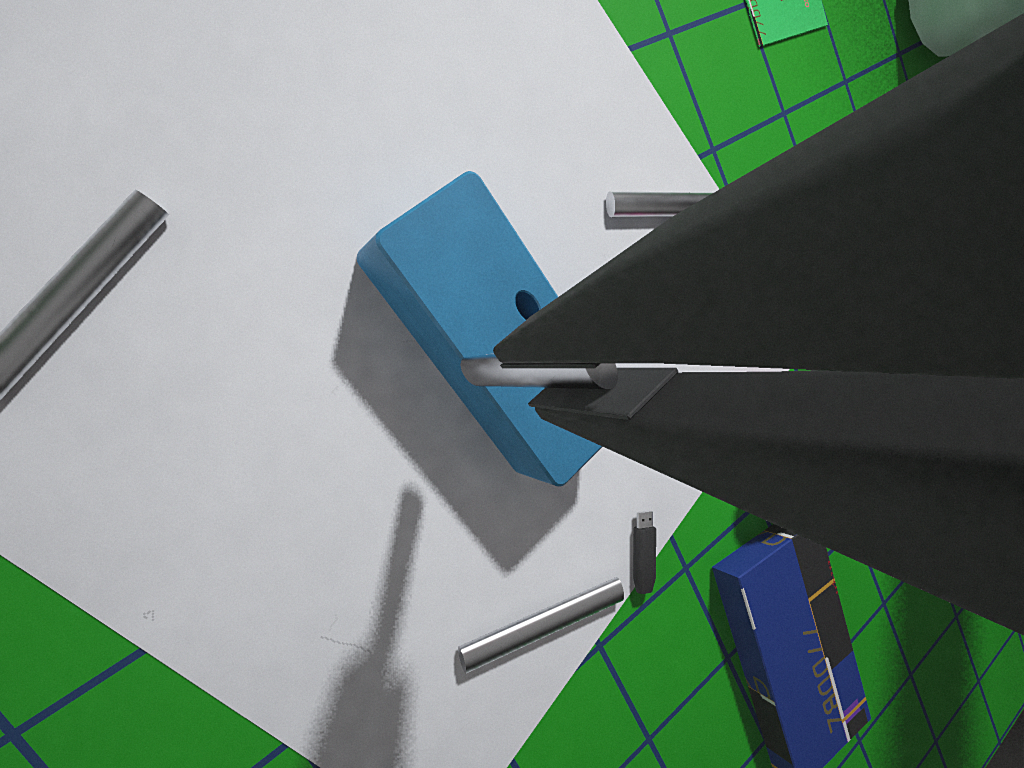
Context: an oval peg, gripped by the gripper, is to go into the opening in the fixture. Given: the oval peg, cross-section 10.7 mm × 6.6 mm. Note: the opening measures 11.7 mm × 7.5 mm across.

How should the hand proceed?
Move the oval peg 1.83 cm toward the top of the picture and 2.54 cm to the far side. Then push it straight in.
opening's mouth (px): (528, 307)
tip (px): (473, 371)
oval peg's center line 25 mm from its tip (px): (504, 370)
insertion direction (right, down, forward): [-0.44, -0.01, 0.90]
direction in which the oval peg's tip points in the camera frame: [-0.42, 0.00, 0.91]
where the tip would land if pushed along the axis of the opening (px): (466, 371)
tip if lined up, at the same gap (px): (536, 305)
